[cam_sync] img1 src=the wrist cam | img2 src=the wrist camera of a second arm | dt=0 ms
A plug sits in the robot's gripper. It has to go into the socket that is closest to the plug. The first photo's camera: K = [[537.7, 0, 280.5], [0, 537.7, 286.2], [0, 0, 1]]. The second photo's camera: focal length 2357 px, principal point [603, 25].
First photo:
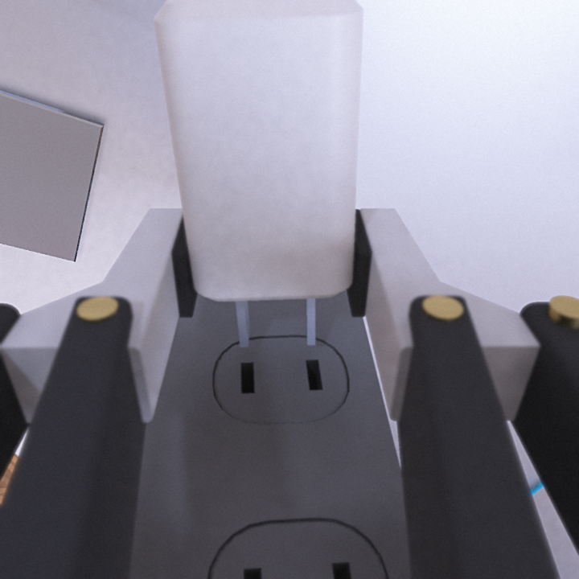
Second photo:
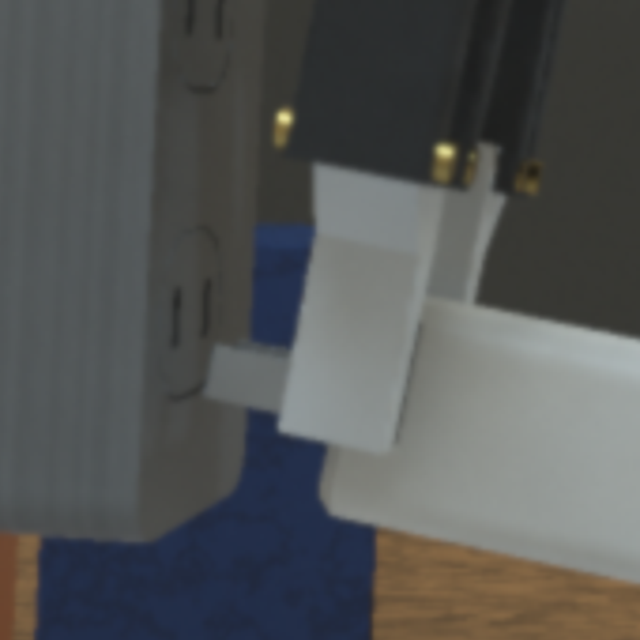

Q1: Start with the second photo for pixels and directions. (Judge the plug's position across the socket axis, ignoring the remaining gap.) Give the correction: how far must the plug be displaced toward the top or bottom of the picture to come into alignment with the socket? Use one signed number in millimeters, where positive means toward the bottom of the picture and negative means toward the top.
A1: -6.4 mm

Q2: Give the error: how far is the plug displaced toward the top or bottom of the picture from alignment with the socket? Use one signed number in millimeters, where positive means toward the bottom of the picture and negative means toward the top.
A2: +6.4 mm

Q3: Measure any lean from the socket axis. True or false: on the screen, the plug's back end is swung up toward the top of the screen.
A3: False

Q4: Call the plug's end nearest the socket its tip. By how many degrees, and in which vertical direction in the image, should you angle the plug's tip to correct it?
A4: 9° down

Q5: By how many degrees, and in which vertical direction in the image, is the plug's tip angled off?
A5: 9° up

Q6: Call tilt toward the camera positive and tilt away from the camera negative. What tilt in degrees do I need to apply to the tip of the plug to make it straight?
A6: -3°

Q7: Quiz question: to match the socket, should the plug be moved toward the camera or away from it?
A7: Toward it

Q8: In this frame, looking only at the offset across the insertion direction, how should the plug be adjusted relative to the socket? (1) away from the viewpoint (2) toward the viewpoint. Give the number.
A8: 2
